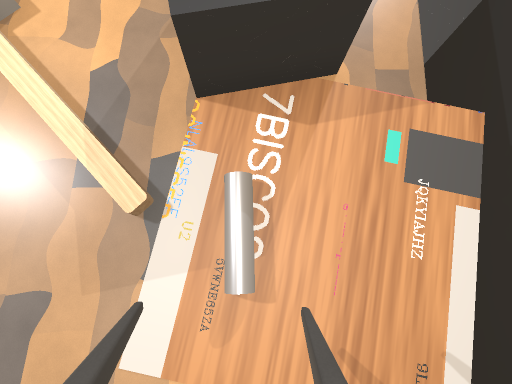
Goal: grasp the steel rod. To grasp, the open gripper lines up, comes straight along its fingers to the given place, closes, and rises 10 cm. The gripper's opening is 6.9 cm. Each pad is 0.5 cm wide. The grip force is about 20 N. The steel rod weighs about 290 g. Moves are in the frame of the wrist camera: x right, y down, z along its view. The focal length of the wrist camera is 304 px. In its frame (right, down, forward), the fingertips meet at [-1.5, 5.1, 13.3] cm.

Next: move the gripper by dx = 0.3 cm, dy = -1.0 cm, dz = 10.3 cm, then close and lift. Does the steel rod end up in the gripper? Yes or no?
Yes

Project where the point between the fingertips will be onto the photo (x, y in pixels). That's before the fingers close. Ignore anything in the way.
[241, 244]
